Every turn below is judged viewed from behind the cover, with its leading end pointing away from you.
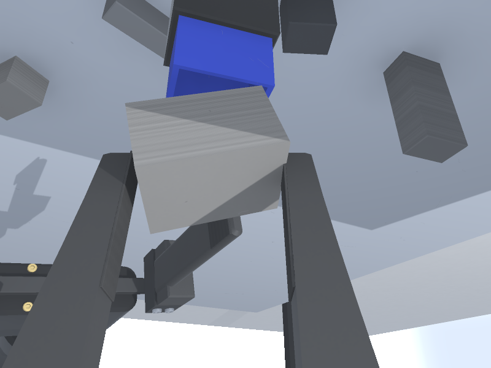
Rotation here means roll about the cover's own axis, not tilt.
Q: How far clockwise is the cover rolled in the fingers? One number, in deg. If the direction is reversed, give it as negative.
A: +3.4
